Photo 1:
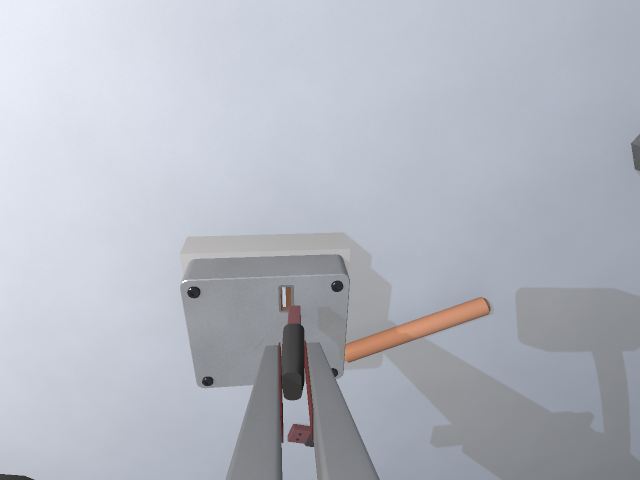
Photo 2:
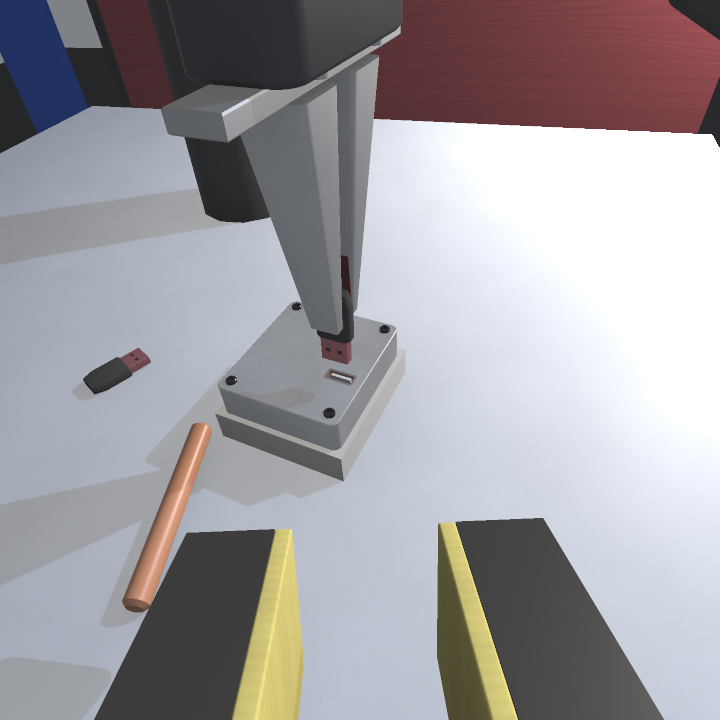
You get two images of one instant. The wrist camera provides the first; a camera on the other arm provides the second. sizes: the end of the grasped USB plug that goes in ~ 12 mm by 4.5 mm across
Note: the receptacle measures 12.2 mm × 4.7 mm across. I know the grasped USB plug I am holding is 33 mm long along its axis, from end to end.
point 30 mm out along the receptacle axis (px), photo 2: (334, 324)
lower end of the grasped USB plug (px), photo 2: (336, 358)
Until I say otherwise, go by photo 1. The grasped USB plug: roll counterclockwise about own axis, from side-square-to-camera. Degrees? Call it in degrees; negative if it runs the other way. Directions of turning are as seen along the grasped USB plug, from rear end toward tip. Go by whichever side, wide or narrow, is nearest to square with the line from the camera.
3
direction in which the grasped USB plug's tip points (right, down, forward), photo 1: [-0.03, -0.46, 0.89]
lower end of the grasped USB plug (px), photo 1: (295, 317)
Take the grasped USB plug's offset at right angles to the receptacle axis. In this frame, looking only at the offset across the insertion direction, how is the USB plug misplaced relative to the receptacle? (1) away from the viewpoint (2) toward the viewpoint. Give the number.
2
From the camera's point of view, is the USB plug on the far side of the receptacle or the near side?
The near side
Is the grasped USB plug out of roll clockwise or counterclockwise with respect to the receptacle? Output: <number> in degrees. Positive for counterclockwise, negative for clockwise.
1
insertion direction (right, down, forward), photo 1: [-0.11, -0.46, 0.88]
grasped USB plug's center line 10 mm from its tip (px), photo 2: (335, 339)
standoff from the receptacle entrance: 14.1 mm
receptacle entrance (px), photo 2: (340, 376)
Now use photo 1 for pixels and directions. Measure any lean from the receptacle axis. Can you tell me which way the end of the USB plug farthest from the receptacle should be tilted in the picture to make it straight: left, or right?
Right
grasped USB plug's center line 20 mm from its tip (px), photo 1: (293, 355)
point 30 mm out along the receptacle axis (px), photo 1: (288, 349)
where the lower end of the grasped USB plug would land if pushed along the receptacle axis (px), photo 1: (293, 296)
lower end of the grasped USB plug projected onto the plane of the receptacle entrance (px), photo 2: (339, 381)
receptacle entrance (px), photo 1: (286, 298)
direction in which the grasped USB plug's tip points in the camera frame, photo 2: [0.02, 0.77, 0.63]
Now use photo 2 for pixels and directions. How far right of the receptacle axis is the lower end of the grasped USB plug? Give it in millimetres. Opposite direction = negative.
-0.5
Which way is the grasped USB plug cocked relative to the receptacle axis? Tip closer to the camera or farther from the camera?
closer
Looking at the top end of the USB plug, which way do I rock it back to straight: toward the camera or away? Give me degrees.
Toward the camera, 4°
